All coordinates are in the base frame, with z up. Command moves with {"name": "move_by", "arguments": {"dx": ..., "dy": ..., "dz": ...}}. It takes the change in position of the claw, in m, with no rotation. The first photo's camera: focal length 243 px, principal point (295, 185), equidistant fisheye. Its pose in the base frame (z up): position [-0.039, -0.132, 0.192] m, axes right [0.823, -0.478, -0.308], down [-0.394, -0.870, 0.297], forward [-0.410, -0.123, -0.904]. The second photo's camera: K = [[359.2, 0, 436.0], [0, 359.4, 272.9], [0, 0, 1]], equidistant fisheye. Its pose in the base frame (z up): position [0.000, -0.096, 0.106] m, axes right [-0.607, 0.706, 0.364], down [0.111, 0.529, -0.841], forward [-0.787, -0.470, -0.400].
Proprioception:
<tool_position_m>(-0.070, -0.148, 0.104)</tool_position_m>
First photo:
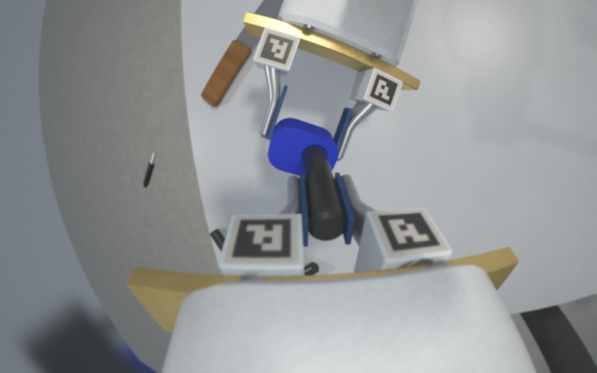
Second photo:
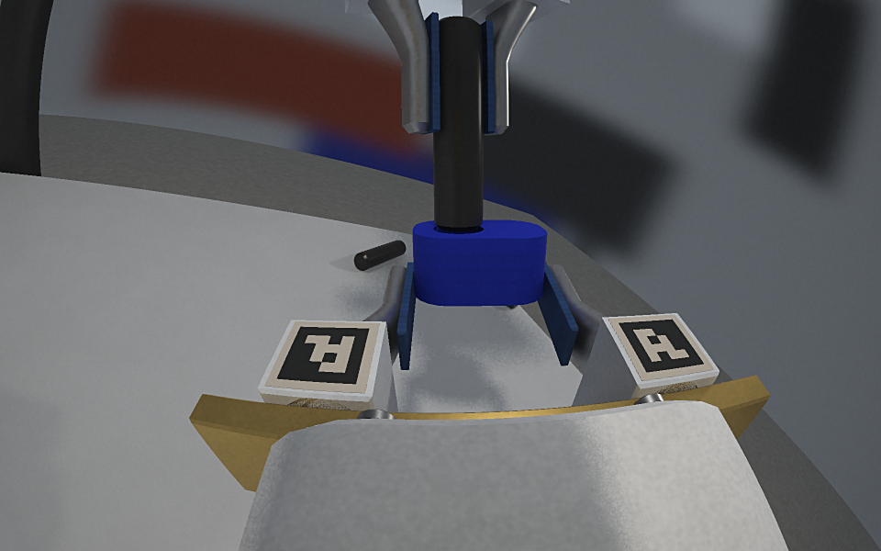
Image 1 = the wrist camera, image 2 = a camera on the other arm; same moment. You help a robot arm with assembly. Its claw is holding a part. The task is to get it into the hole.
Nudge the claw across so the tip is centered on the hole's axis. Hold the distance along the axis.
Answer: {"name": "move_by", "arguments": {"dx": 0.000, "dy": 0.000, "dz": 0.000}}

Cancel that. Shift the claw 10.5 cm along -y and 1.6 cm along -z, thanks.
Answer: {"name": "move_by", "arguments": {"dx": 0.000, "dy": -0.105, "dz": -0.016}}
